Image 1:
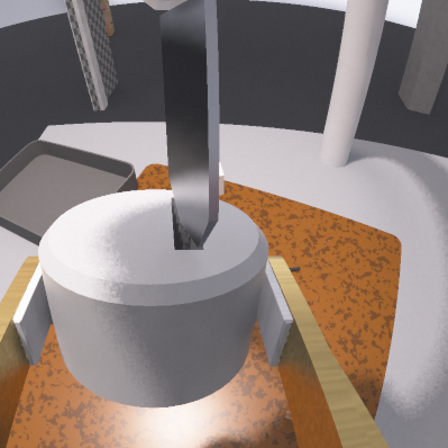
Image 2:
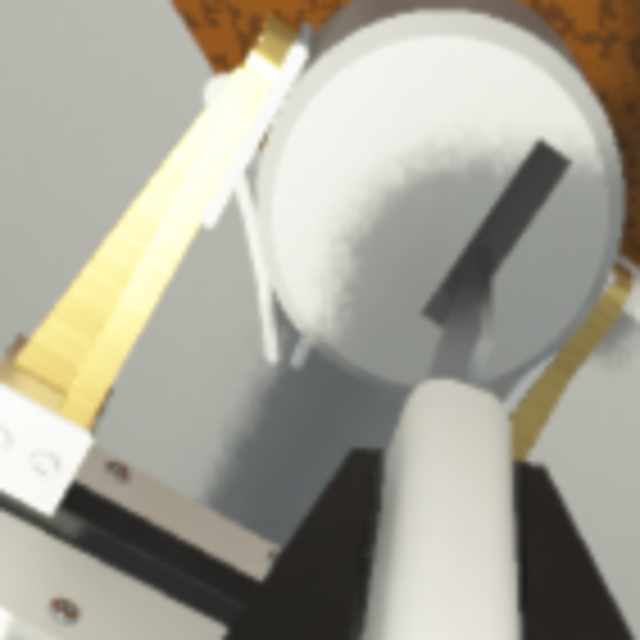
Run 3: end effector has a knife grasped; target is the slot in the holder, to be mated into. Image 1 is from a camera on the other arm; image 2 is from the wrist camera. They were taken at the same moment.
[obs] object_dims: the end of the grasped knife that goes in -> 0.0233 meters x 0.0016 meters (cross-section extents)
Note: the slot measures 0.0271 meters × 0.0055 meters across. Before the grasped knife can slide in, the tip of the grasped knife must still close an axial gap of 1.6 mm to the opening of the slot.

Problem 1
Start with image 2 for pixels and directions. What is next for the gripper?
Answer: Swing the knife's tail end 3° right, pivoting on its tip. Twist it 14° clockwise, as seen from its tail end. Move the knife 6.7 mm right and 7.5 mm closer to the camera. Then slide it straight in.

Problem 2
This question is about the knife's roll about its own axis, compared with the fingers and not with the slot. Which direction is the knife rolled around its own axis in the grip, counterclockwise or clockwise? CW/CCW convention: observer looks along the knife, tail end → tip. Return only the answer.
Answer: clockwise

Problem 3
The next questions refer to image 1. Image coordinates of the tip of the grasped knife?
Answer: (190,233)

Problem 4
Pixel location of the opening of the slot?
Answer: (184,219)

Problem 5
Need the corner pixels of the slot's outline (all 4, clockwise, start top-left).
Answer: (170,197), (192,197), (203,249), (174,249)

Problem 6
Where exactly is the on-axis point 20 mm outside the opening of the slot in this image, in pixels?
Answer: (187,128)

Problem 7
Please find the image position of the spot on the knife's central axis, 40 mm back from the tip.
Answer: (182,12)

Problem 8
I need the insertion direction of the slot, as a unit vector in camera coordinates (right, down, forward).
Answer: [0.00, 0.84, 0.54]

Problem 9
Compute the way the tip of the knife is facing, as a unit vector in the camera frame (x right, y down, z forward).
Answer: [0.05, 0.83, 0.55]

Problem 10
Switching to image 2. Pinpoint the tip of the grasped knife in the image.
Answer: (453,309)

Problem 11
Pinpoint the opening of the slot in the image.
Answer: (494,240)

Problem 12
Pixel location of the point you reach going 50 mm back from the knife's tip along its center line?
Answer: (446,473)

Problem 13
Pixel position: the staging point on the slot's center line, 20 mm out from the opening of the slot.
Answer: (504,293)

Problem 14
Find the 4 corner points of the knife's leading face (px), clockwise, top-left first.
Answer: (465,269), (471,272), (442,347), (437,345)

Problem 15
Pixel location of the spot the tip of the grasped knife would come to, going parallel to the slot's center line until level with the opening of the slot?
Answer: (453,305)

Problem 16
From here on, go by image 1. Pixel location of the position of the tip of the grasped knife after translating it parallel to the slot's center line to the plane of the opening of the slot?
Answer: (190,241)

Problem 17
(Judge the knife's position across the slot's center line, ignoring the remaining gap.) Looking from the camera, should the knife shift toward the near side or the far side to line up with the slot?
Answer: Far side
